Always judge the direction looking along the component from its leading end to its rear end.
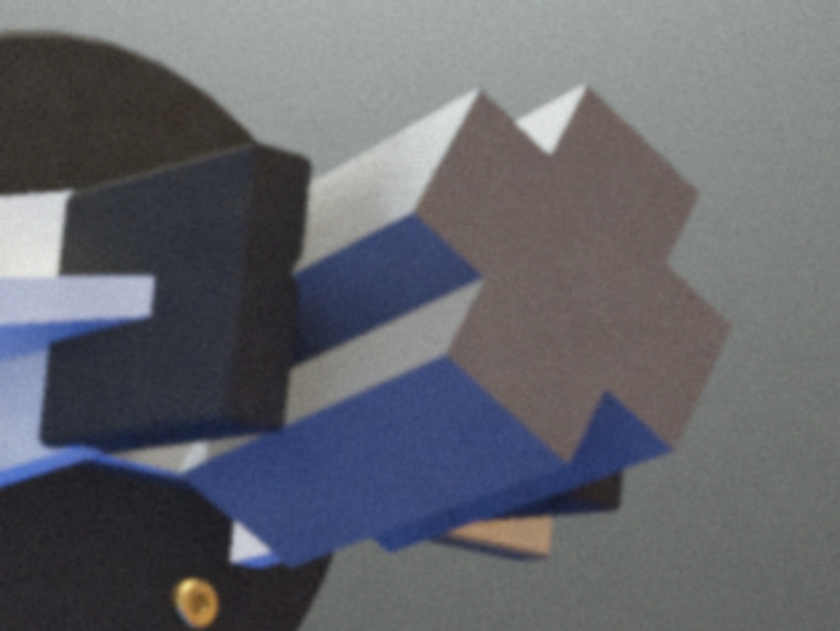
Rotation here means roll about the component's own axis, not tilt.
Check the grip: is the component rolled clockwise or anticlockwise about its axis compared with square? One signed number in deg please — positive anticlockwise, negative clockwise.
-30
